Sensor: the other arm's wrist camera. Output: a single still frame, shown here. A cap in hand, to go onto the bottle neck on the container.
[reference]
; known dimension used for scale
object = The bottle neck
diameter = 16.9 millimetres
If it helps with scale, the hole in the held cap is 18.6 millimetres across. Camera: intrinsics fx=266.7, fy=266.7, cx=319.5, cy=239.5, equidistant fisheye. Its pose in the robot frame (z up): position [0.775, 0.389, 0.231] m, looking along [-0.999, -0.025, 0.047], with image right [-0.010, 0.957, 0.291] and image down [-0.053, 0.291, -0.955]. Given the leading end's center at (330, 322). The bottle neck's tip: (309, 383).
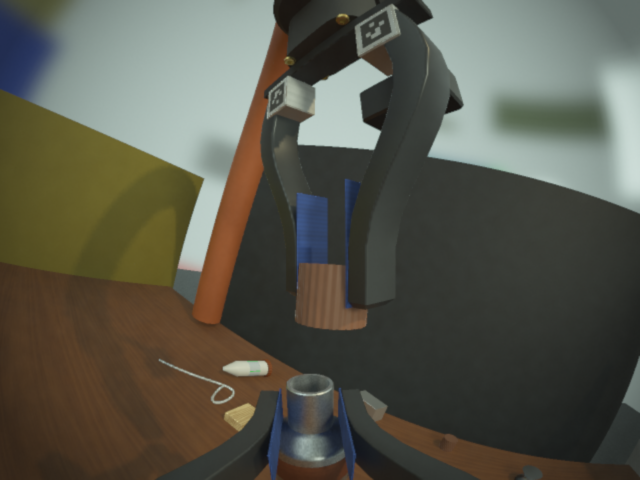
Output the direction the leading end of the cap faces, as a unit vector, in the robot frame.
[0.08, 0.22, -0.97]

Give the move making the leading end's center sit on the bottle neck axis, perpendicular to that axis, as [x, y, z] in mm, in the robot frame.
[2.0, -7.0, -2.2]

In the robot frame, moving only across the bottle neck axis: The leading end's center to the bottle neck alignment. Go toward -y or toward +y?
-y

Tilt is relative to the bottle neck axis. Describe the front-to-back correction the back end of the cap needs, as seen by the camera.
Leaning toward the camera

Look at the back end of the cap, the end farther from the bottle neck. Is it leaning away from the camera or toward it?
Away

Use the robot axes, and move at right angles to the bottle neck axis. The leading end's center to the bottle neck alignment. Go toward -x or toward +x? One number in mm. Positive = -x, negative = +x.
-2.0

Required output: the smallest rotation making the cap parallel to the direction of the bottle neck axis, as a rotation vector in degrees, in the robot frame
[4, 4, 1]

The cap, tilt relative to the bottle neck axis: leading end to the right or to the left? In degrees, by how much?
Left, 4 degrees

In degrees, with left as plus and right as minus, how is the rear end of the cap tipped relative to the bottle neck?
-4°
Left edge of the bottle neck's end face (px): (286, 382)
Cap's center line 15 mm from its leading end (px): (333, 279)
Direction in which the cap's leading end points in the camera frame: [-0.07, 0.99, -0.13]
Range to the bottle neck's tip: 9.9 cm
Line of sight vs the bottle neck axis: 62 degrees
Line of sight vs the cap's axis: 80 degrees
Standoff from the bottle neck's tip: 22.6 mm
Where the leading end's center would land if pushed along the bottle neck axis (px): (330, 380)
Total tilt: 6 degrees
